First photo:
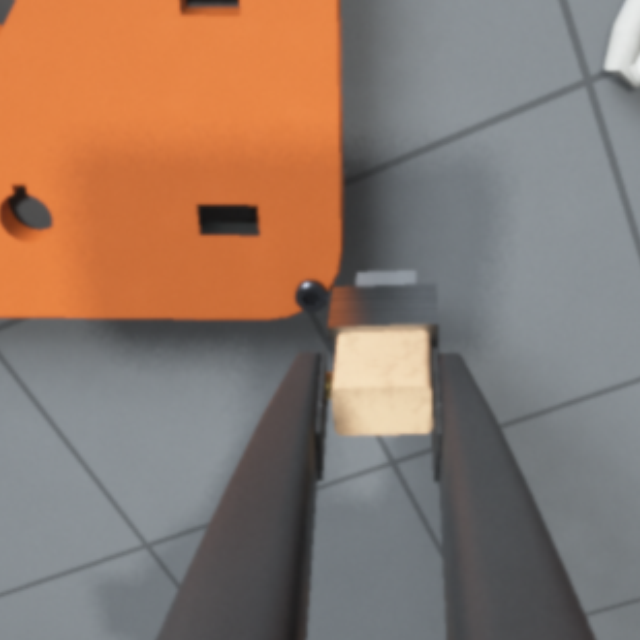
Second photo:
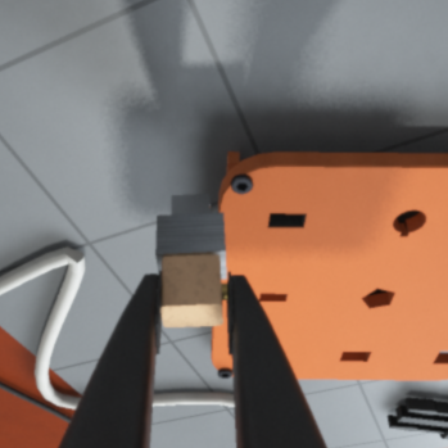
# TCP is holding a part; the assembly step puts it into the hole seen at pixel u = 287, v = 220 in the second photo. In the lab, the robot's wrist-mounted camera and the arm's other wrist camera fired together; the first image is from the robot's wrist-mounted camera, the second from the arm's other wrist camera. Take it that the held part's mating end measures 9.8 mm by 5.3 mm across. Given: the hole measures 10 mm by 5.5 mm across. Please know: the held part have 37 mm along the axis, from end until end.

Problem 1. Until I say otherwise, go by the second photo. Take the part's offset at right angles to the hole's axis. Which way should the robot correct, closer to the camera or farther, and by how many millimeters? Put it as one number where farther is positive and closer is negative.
+12.5 mm
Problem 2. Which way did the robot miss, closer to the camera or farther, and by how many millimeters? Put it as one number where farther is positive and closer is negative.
-12.5 mm
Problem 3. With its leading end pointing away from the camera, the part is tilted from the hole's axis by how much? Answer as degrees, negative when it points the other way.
0
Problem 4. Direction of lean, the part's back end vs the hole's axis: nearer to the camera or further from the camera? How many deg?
0 deg
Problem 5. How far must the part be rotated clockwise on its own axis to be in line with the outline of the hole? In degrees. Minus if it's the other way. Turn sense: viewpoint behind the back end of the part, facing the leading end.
3
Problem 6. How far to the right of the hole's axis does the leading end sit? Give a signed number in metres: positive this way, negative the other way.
-0.0251
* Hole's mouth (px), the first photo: (228, 220)
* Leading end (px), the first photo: (387, 284)
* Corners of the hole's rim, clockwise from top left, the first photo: (196, 204), (257, 204), (259, 236), (199, 235)
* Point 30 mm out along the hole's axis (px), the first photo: (200, 310)
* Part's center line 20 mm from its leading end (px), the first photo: (384, 347)
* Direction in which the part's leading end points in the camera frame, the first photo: [0.03, -0.58, 0.81]
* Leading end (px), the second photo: (191, 201)
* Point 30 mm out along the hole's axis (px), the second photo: (296, 307)
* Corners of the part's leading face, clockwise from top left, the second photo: (172, 195), (208, 193), (209, 207), (173, 209)
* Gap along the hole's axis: 0.0034 m
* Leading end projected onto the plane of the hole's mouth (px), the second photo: (191, 192)
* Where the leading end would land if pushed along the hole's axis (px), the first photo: (387, 275)
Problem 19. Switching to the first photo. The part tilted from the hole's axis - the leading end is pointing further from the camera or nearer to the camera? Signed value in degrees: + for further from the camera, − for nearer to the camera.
0
